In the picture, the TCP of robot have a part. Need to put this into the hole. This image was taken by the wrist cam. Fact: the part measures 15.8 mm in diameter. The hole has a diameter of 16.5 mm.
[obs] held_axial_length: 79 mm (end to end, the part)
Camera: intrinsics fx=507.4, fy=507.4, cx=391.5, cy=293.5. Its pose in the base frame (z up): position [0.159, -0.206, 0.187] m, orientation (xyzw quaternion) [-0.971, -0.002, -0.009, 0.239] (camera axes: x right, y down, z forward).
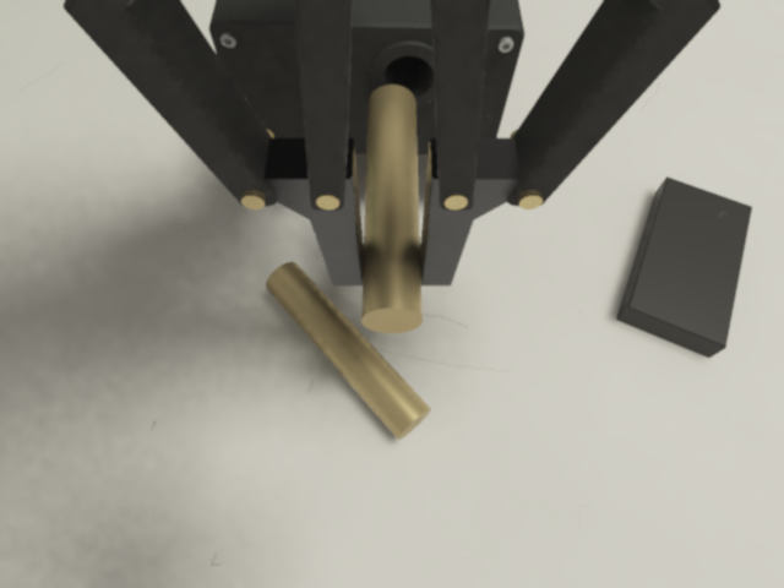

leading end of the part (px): [391, 104]
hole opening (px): [408, 78]
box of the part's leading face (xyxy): [368, 84, 415, 122]
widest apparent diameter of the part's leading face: 47 px
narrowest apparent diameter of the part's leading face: 38 px
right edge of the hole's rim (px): [434, 77]
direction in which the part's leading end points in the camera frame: [0.00, -0.89, 0.46]
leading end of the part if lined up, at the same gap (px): [408, 86]
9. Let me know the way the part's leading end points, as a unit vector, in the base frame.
[0.00, 1.00, 0.00]
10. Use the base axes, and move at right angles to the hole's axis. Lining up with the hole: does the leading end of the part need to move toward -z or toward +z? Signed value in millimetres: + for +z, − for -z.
7.2
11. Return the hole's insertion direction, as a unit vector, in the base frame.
[0.00, 1.00, 0.00]
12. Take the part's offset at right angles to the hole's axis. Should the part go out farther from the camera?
No
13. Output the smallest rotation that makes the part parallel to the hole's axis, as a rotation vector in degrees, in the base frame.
[0, 0, 0]
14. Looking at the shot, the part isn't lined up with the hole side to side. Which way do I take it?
Right
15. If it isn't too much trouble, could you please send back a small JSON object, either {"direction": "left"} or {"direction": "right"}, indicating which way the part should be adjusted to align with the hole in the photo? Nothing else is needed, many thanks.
{"direction": "right"}
